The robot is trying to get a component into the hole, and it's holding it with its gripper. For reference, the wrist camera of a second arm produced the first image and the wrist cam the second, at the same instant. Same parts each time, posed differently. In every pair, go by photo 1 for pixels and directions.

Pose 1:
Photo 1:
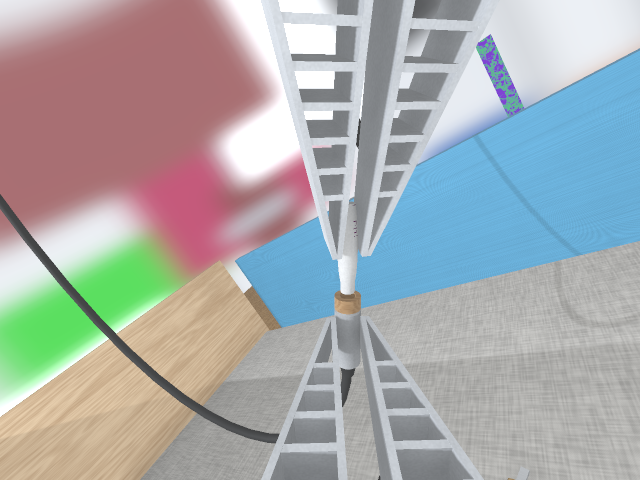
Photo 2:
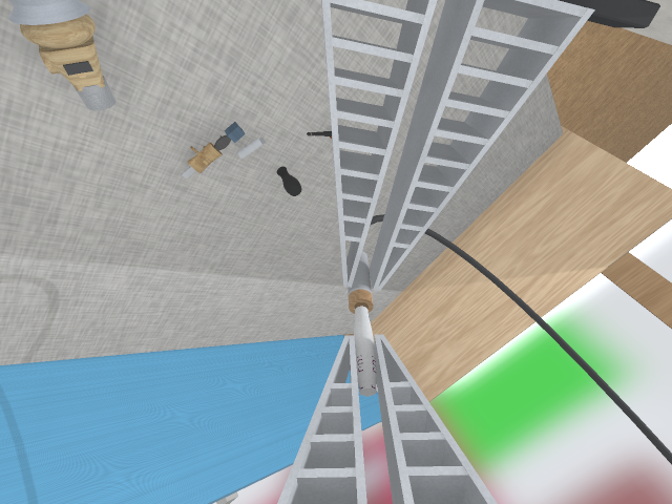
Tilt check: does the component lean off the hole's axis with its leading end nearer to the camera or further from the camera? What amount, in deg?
0.0°

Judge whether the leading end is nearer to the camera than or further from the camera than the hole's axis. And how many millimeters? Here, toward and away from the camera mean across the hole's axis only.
0.0 mm
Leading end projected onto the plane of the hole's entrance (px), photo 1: [347, 295]

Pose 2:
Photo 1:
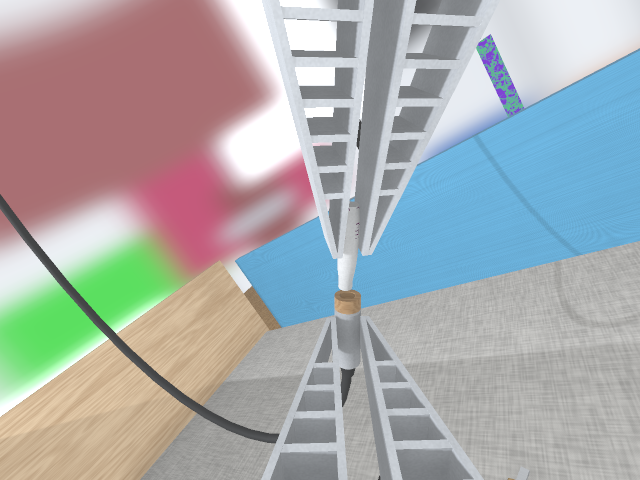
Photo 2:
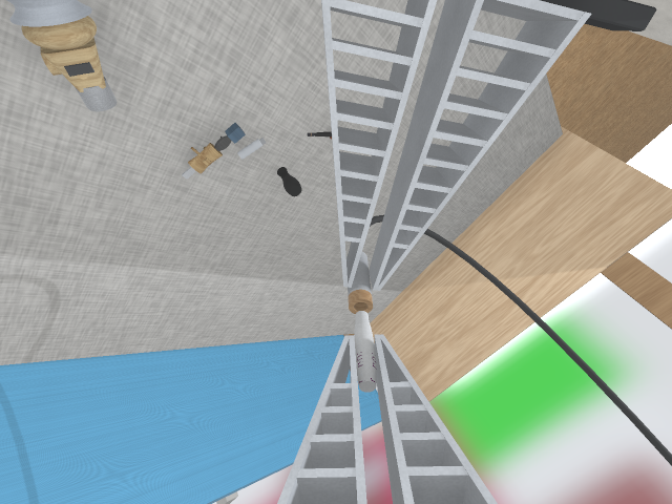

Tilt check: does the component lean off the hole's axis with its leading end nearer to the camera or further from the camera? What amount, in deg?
Further, 9.7°

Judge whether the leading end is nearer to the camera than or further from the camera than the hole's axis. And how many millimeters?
Further, 2.5 mm
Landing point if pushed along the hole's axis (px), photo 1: [345, 292]

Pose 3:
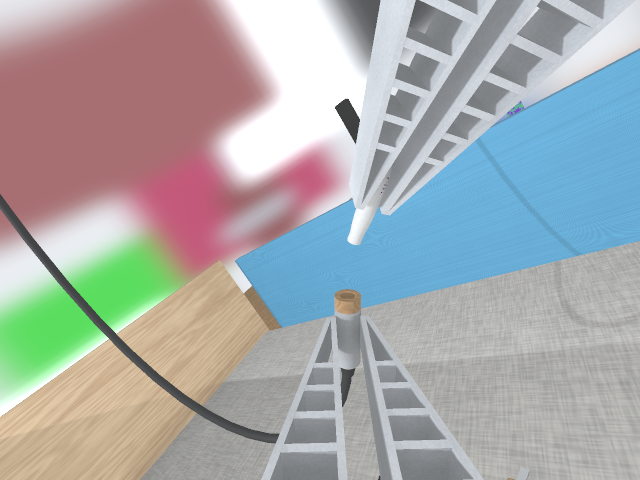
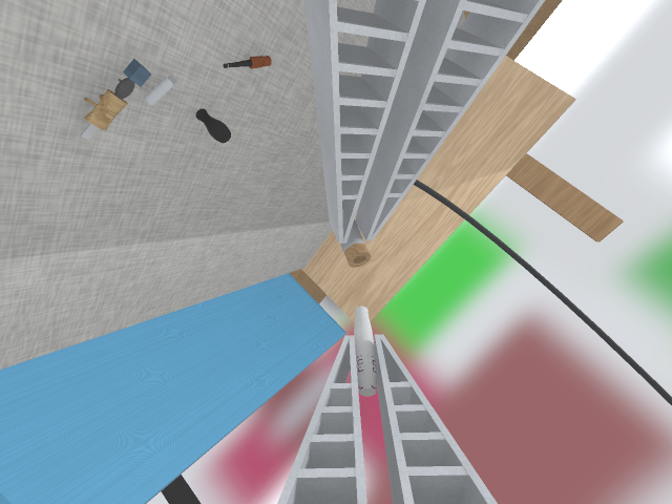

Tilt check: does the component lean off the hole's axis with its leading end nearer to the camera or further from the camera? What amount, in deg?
Further, 7.3°

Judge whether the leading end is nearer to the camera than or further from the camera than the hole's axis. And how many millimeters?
Further, 10.7 mm
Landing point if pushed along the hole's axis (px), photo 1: [353, 284]

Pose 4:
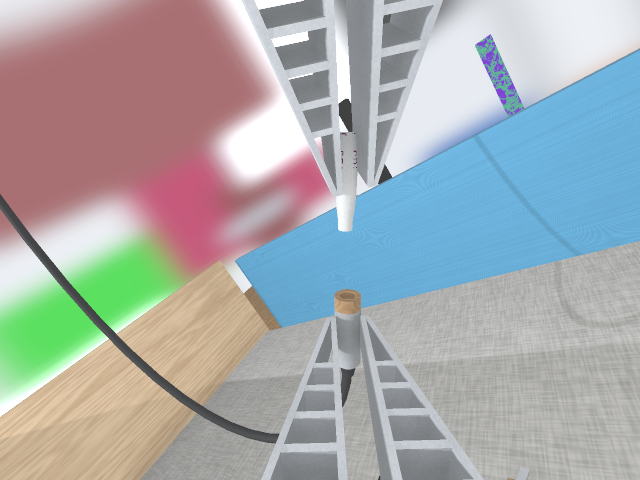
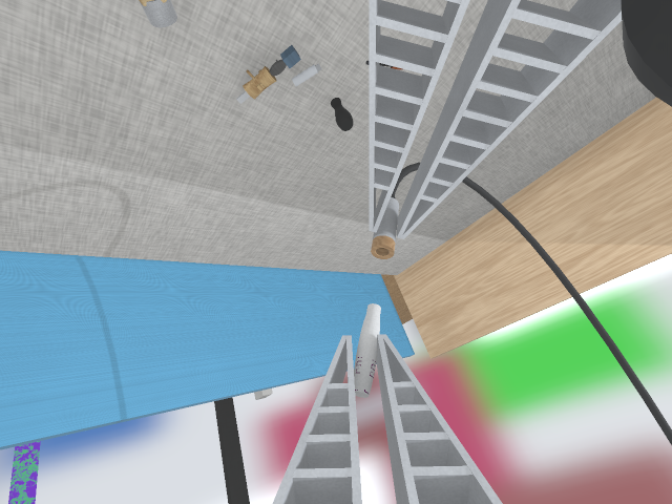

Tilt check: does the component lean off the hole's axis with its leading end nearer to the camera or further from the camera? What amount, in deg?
Further, 1.3°

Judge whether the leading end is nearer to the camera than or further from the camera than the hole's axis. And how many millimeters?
Further, 4.7 mm
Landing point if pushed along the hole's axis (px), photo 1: [345, 290]

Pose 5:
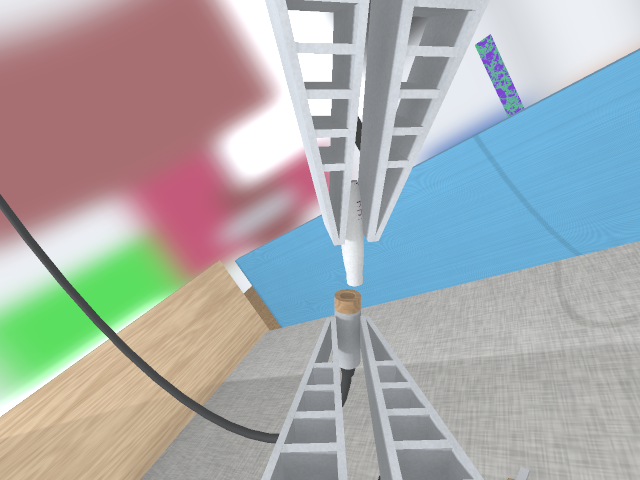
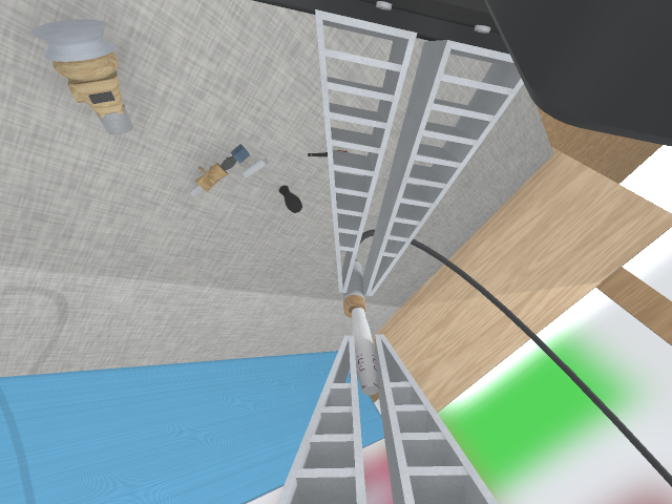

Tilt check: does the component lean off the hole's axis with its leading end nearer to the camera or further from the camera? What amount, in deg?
Further, 1.0°

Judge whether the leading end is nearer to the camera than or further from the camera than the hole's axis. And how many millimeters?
Nearer, 12.1 mm
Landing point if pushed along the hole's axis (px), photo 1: [354, 310]
